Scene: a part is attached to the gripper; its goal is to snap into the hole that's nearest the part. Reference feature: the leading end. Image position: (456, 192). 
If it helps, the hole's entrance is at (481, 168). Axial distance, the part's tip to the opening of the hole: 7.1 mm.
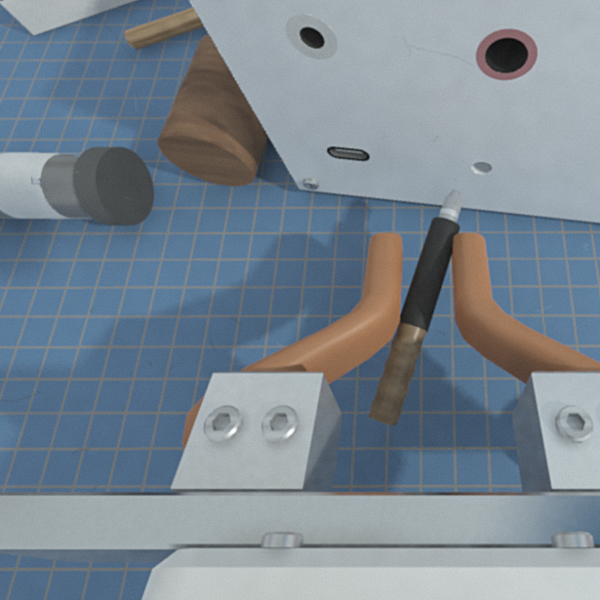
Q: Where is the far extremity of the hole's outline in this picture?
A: (480, 173)
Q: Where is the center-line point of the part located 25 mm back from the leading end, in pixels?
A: (424, 291)
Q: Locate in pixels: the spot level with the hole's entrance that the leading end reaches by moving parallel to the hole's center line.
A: (459, 166)
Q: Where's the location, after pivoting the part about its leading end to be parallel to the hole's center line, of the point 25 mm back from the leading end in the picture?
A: (444, 293)
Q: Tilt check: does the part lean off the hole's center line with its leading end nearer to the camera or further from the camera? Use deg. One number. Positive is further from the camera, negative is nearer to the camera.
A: -3
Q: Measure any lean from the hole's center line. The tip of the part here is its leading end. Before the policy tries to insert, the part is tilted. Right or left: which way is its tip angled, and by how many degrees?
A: Right, 10 degrees
